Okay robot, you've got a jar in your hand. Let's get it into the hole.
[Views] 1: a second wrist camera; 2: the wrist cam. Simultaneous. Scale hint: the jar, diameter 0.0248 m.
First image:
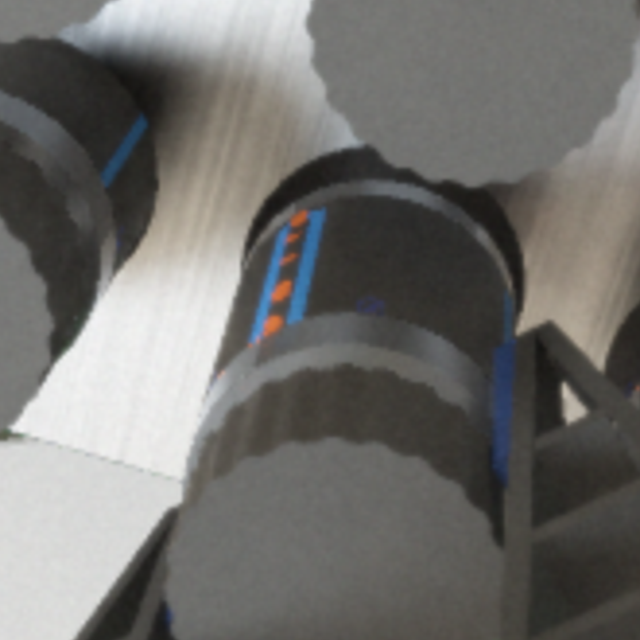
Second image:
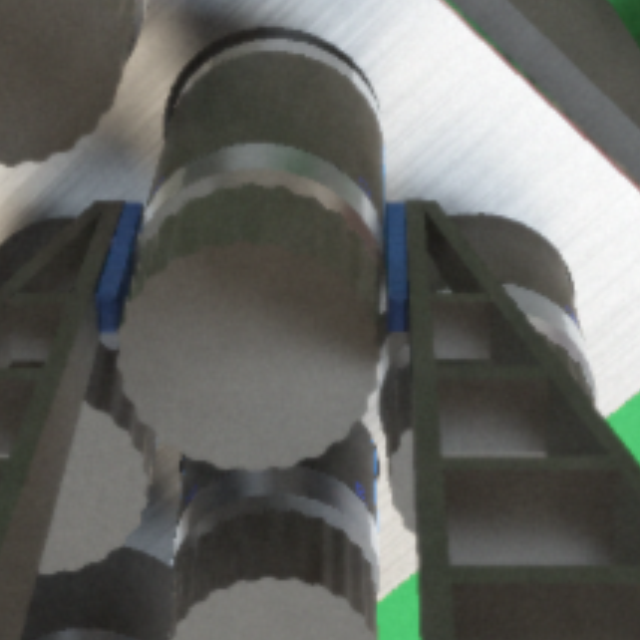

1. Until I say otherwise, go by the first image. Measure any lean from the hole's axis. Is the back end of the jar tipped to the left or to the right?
right
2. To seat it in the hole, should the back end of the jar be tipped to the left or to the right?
left
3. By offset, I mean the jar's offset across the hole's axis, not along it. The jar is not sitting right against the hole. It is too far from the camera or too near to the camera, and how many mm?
Too far from the camera, by 1.1 mm.
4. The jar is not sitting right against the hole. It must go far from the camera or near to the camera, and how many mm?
Near to the camera, by 1.1 mm.
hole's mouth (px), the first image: (383, 282)
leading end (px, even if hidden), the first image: (377, 304)
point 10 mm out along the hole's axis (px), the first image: (372, 323)
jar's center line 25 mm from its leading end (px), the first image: (360, 424)
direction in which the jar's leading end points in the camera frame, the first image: [0.00, -0.38, 0.92]
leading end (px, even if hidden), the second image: (278, 133)
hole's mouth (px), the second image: (272, 129)
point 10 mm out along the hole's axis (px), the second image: (270, 165)
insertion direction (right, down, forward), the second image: [-0.03, -0.41, 0.91]
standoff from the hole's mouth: 2.9 mm
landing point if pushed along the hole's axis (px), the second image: (278, 123)
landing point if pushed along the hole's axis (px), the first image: (380, 292)
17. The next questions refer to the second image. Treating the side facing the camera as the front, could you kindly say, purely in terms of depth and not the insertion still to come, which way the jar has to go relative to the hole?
Toward the back
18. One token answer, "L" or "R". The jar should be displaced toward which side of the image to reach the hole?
L
